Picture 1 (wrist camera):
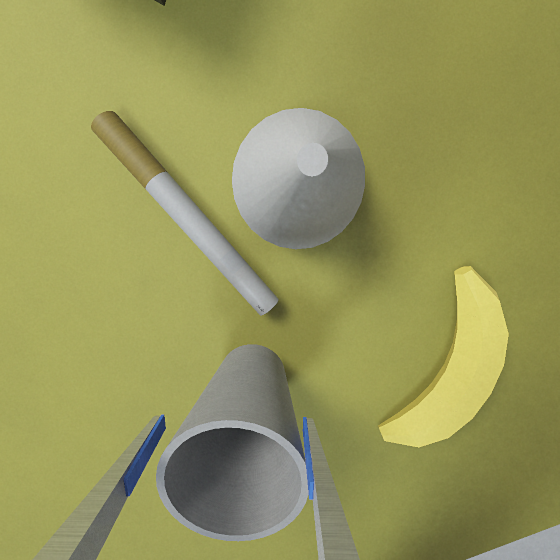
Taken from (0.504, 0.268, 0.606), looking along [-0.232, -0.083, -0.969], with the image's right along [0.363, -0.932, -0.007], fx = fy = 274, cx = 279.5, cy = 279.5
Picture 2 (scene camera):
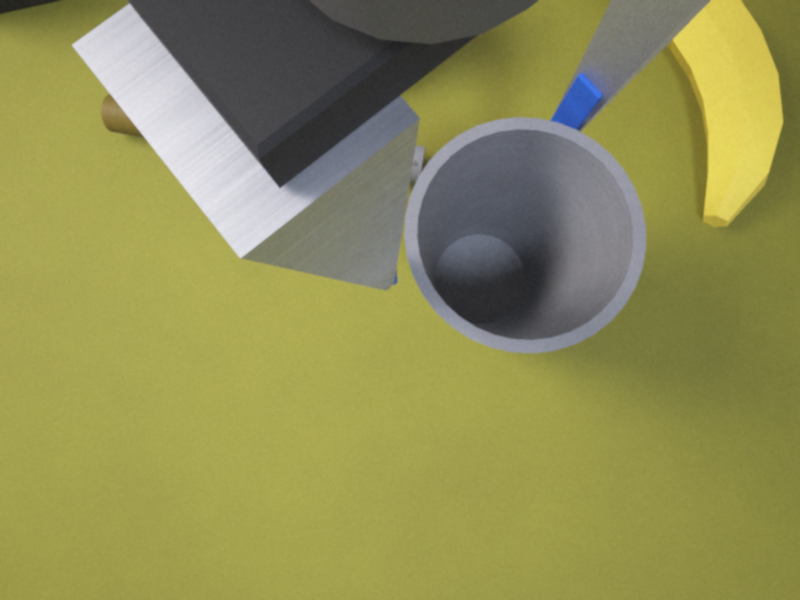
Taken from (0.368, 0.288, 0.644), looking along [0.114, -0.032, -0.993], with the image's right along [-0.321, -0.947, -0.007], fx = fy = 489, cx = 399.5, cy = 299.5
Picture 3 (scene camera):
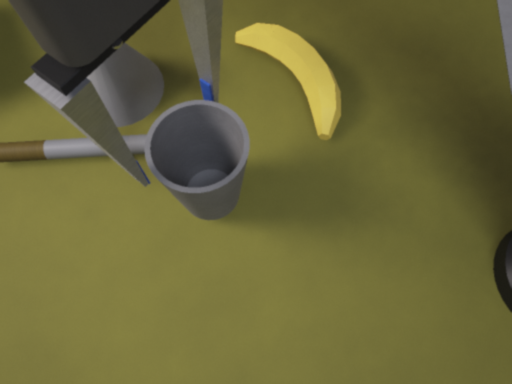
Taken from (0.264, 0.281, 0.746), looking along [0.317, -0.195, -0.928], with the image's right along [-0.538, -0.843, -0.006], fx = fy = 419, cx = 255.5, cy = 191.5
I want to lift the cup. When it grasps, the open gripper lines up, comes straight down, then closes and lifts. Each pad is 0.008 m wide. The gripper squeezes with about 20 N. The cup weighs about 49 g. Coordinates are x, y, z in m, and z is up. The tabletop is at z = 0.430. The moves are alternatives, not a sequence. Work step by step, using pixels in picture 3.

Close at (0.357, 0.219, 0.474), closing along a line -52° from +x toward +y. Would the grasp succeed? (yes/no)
Open fingertips: (244, 230) and (275, 149)
Their height above the table: 0.044 m
Way in: clear.
Between the pads: nothing. They close 0.006 m to the side of it.
Answer: no

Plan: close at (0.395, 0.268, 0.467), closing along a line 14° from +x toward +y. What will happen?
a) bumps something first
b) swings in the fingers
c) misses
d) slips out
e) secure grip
Open fingertips: (146, 156) and (207, 214)
Their height above the table: 0.037 m
Way in: a finger hits the cup at (201, 187).
Answer: a

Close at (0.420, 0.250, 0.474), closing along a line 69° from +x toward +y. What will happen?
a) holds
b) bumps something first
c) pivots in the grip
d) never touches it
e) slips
Open fingertips: (135, 150) and (222, 134)
Their height above the table: 0.044 m
Way in: a finger hits the cup at (217, 103).
Answer: b

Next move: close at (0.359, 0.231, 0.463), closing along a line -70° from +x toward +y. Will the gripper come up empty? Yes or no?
Open fingertips: (216, 234) and (271, 167)
Their height above the table: 0.033 m
Way in: clear.
The fingers overlap it by 0.050 m from their tips.
They meet a corner or a slope.
That's too steep for friction to hold.
Answer: Yes
